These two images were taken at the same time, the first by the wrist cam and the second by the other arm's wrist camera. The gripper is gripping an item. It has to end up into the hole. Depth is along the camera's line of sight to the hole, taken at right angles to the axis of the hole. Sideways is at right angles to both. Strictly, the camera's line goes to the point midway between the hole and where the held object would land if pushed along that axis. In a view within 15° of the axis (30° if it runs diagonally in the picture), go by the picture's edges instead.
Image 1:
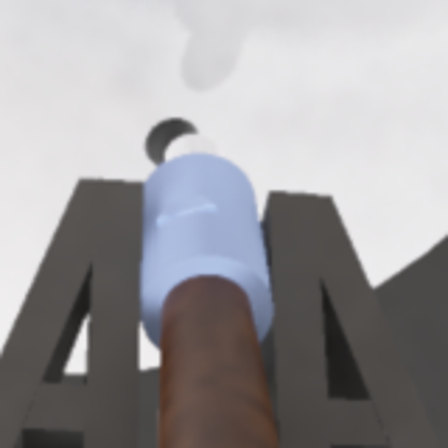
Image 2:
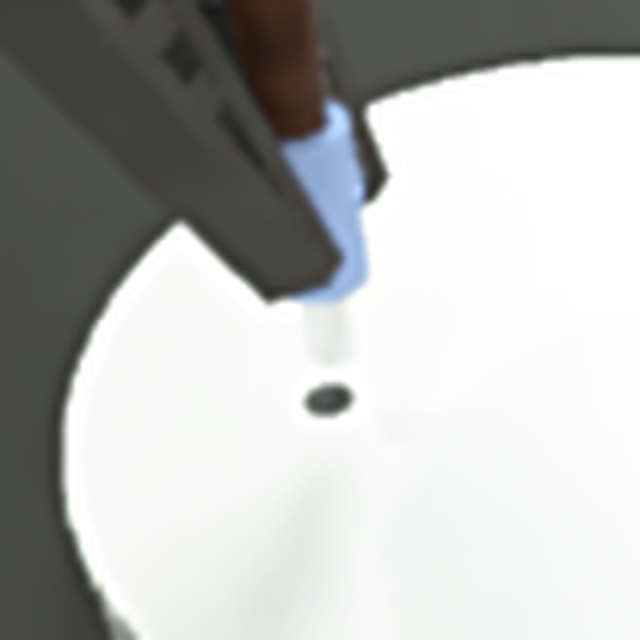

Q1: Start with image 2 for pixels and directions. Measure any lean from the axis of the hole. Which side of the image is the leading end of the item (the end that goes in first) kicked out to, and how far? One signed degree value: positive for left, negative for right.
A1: 4.7°
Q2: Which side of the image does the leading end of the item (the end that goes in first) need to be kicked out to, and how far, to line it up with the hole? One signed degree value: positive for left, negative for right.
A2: -4.7°
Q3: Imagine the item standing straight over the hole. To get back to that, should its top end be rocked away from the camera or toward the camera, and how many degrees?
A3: Toward the camera, 9.7 degrees.
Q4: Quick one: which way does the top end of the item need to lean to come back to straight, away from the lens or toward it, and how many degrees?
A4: Toward the lens, 9.7°
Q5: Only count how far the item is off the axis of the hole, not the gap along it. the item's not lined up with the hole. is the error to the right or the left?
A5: to the right
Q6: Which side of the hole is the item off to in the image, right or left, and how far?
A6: Right, 1 mm
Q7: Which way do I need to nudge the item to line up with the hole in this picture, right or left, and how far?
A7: Left, 1 mm
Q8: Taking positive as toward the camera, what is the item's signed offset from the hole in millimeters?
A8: +1 mm
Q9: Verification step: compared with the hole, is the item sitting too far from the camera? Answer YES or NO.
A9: NO
